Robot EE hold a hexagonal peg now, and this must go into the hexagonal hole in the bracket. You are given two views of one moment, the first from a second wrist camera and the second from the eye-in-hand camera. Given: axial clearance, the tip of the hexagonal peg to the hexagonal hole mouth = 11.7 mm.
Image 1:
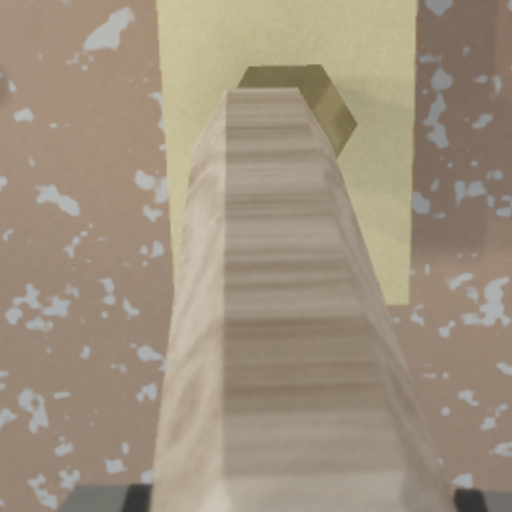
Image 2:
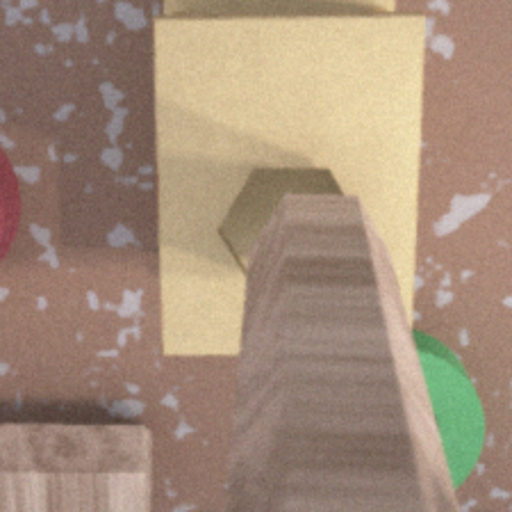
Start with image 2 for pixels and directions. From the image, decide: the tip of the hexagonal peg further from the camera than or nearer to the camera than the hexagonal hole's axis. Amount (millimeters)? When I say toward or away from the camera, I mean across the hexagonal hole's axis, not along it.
1 mm further
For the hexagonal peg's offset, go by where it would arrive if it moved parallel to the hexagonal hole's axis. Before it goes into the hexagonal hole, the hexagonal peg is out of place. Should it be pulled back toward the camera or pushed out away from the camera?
Pulled back
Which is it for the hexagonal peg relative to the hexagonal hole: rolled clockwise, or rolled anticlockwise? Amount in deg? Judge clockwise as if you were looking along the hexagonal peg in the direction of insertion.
1° clockwise
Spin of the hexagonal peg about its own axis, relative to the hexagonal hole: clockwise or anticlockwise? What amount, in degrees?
1° clockwise
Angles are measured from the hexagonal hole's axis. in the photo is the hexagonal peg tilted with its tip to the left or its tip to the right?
right
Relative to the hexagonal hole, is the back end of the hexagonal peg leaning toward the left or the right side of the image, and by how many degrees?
Toward the left side, 3 degrees
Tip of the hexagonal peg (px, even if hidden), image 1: (262, 144)
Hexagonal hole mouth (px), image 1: (286, 125)
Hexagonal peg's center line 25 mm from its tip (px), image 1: (267, 194)
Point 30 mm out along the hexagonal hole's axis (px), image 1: (288, 180)
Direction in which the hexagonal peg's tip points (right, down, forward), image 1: [-0.06, -0.30, 0.95]
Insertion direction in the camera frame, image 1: [-0.01, -0.31, 0.95]
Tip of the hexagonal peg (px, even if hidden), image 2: (319, 251)
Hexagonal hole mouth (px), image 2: (290, 229)
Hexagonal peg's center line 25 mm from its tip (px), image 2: (323, 303)
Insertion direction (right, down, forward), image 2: [0.03, -0.29, 0.95]
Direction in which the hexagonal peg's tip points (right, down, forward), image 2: [0.09, -0.30, 0.95]
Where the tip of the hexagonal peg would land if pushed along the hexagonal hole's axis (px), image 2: (314, 230)
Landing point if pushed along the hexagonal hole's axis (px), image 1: (263, 125)
